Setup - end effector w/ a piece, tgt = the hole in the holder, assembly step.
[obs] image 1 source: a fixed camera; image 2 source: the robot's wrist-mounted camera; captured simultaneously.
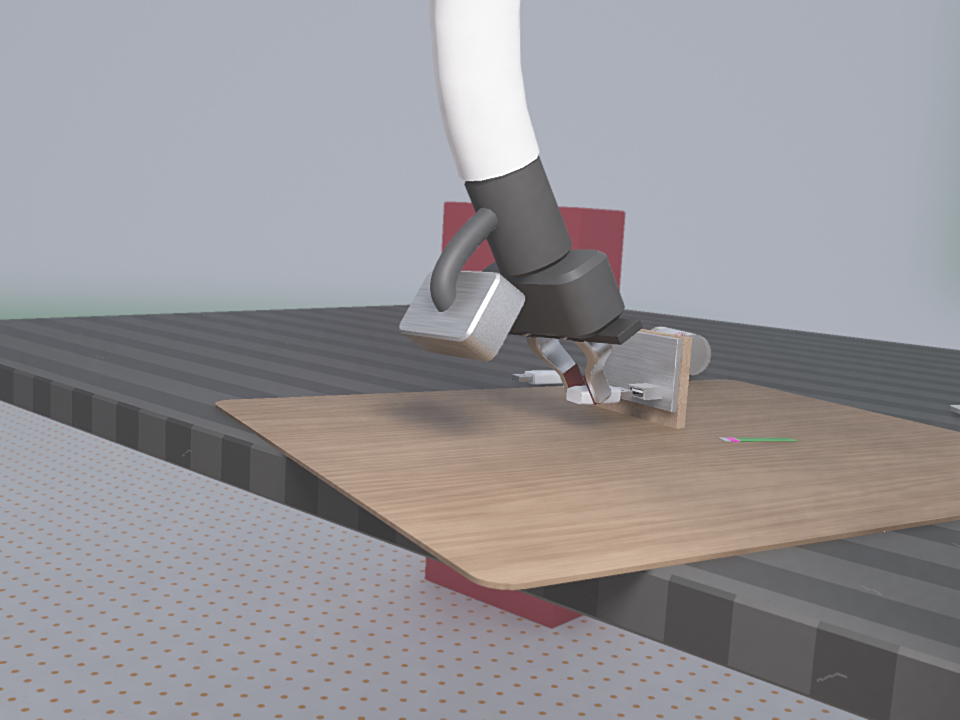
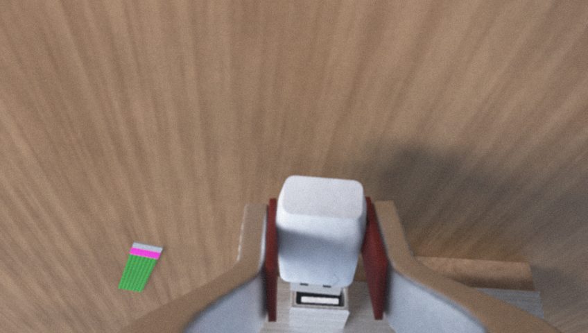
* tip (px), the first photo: x=625, y=392
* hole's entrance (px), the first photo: x=636, y=392
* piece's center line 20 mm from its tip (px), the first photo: x=602, y=394
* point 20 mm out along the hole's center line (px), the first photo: x=612, y=393
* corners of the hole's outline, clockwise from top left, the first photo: x=629, y=386, x=643, y=389, x=642, y=397, x=628, y=394
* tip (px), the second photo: x=315, y=284
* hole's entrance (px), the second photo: x=320, y=295
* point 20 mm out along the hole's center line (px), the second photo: x=326, y=267
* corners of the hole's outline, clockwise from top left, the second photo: x=296, y=285, x=344, y=287, x=344, y=307, x=295, y=304
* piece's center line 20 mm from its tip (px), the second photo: x=318, y=251
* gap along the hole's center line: 10.6 mm
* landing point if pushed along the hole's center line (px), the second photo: x=312, y=298
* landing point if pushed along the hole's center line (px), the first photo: x=638, y=391
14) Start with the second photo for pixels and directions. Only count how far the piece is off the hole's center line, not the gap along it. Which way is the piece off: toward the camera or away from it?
Toward the camera, 1.1 mm.
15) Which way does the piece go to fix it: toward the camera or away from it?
Away from the camera, 1.1 mm.
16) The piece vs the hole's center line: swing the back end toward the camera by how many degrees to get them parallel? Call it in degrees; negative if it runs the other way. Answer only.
-0.6
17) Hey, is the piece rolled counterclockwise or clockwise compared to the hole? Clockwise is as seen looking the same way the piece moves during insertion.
clockwise
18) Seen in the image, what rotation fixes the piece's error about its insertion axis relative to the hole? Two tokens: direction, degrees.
anticlockwise 2.8
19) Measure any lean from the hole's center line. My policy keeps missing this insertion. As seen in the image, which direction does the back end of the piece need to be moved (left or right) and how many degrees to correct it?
Right, 1.9 degrees
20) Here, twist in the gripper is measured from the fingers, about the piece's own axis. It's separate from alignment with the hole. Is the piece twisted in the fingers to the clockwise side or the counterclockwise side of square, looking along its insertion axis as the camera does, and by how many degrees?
the clockwise side, 6.6 degrees
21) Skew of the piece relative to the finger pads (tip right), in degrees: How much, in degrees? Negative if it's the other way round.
0.0
